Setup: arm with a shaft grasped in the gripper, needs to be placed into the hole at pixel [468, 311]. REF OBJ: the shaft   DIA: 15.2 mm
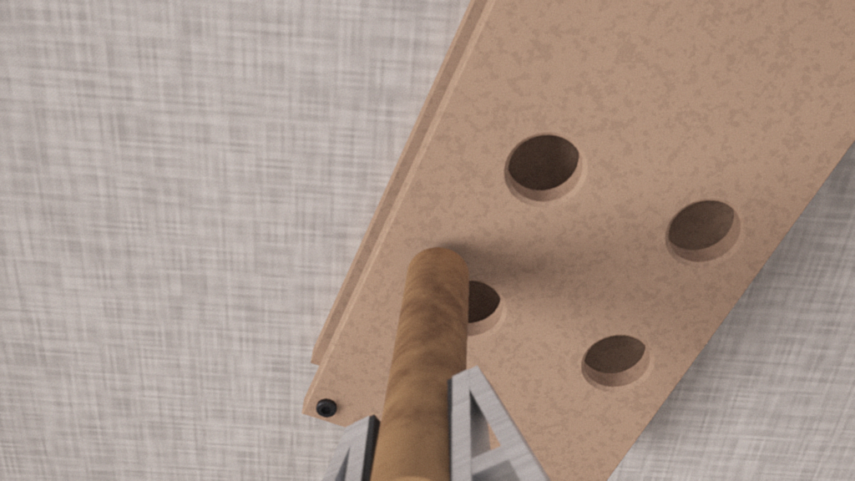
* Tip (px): (438, 275)
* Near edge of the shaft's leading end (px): (436, 247)
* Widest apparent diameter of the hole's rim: 68 px
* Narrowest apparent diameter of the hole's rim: 55 px
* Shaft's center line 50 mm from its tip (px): (426, 387)
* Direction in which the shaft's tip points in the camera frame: [0.06, -0.40, 0.91]
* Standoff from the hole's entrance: 5.2 mm
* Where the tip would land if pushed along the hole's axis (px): (437, 264)
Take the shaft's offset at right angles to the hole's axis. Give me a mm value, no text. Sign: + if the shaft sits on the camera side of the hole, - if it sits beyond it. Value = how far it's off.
14.5
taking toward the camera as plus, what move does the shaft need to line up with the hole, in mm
-14.5 mm
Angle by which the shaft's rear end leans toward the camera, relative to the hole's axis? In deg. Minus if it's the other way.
7
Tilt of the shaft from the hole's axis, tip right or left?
Right
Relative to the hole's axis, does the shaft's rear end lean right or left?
Left
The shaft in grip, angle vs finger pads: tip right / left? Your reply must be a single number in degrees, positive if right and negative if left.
-1
